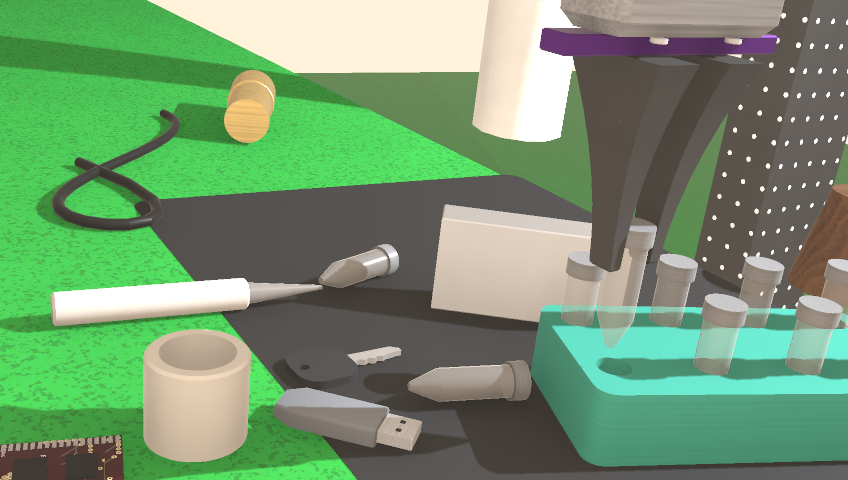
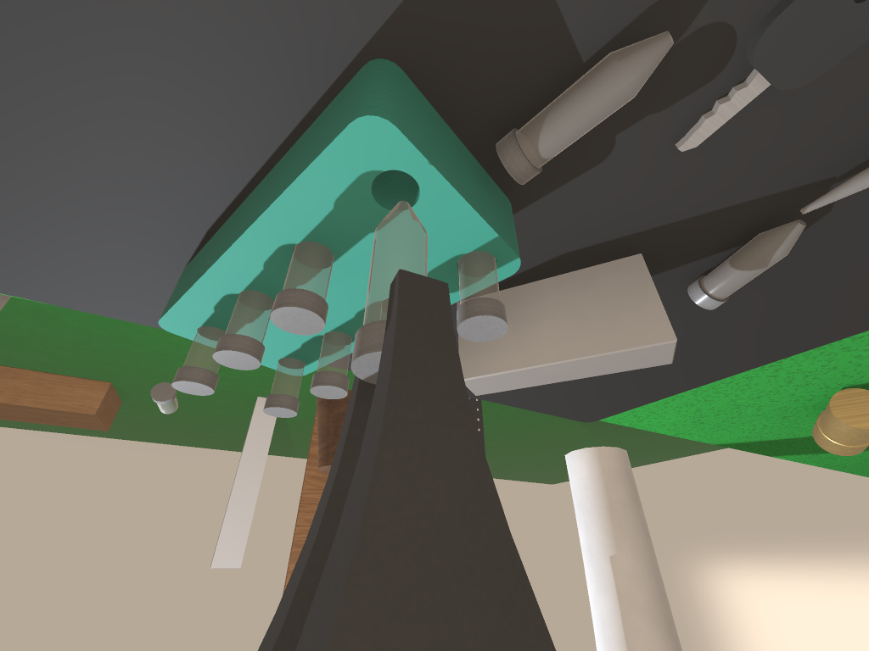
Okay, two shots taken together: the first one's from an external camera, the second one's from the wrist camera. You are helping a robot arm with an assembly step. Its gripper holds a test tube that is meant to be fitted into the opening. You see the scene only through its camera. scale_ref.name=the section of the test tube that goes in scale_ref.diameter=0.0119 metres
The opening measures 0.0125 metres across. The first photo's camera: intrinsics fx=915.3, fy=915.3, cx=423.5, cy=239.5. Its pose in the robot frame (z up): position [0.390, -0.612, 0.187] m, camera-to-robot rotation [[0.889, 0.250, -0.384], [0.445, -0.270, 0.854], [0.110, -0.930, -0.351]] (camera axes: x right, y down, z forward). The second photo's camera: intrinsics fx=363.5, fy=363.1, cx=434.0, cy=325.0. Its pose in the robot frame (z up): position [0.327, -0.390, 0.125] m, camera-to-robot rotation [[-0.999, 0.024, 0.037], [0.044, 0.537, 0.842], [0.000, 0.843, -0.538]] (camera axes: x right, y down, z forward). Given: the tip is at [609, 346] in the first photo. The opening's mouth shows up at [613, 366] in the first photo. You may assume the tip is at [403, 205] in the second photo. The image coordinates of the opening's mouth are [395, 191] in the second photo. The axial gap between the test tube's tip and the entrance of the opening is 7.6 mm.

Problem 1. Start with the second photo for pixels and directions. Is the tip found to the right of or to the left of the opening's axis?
right
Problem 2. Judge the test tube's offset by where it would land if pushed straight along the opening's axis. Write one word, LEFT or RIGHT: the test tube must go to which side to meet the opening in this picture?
LEFT
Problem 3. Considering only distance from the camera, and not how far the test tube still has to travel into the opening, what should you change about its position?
Move it farther from the camera
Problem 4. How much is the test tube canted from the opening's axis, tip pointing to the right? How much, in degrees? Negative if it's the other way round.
0
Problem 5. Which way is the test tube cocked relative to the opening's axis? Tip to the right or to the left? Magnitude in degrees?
0 deg
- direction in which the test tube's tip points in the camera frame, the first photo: [-0.11, 0.93, 0.35]
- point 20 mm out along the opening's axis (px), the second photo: [390, 248]
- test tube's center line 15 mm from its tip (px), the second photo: [400, 251]
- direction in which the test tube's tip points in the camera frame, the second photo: [0.00, -0.84, 0.54]
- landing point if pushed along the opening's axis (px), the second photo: [404, 185]
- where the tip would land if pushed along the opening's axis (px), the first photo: [605, 366]
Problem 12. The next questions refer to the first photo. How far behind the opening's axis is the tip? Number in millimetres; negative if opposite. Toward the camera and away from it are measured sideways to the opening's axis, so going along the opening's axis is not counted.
-1.2
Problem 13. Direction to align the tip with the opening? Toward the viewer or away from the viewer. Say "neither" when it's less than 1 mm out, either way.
away
